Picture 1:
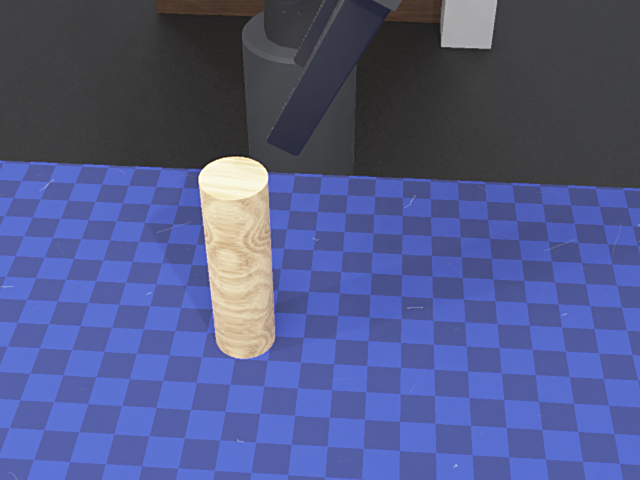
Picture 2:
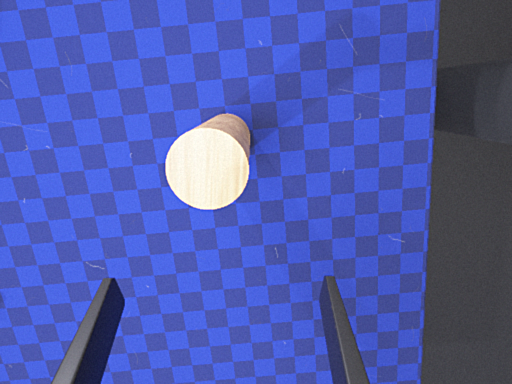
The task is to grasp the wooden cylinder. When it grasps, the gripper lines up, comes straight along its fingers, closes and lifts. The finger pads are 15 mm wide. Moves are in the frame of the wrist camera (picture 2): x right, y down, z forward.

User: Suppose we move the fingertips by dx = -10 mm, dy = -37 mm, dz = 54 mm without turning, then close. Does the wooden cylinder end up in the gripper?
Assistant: Yes.

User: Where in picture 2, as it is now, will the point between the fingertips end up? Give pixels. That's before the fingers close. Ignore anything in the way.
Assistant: (211, 177)
